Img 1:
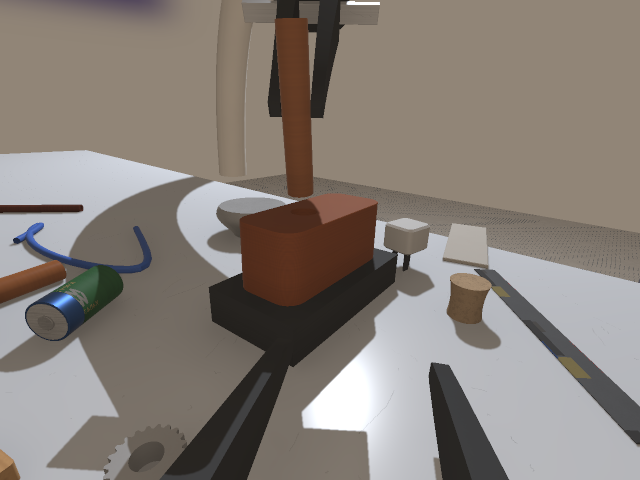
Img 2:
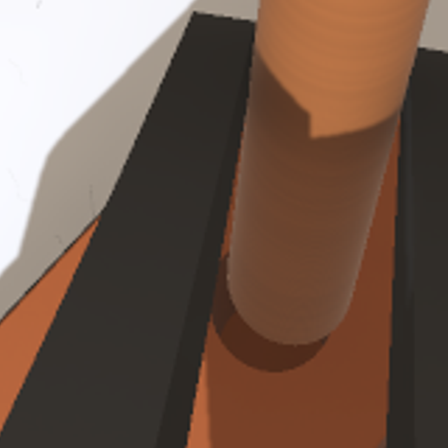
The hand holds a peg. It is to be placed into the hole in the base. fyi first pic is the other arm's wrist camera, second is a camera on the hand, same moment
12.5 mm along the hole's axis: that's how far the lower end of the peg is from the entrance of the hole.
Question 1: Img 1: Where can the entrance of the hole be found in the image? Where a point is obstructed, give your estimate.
[303, 211]
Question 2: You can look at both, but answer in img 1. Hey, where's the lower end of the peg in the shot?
[300, 192]
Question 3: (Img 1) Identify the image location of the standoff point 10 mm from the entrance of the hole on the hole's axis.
[304, 196]
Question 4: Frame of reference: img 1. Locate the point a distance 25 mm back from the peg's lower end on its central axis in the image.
[298, 153]
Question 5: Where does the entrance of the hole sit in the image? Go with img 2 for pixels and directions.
[272, 300]
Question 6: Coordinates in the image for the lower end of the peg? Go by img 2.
[290, 277]
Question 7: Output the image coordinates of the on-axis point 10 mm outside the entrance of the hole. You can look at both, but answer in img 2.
[272, 282]
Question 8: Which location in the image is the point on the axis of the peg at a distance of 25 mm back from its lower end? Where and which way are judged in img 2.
[306, 187]
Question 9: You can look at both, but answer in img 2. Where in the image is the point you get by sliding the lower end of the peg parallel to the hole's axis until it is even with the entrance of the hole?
[288, 299]
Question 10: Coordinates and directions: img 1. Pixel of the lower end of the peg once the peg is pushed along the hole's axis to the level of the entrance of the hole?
[300, 211]
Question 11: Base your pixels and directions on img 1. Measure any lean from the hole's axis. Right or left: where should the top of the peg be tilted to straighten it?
right
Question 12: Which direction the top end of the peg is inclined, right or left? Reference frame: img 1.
It is inclined to the left.
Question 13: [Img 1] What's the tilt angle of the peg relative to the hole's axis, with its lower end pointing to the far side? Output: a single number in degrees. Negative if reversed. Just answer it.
10
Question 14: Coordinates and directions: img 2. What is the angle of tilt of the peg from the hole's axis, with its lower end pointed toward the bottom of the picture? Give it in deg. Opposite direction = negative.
10
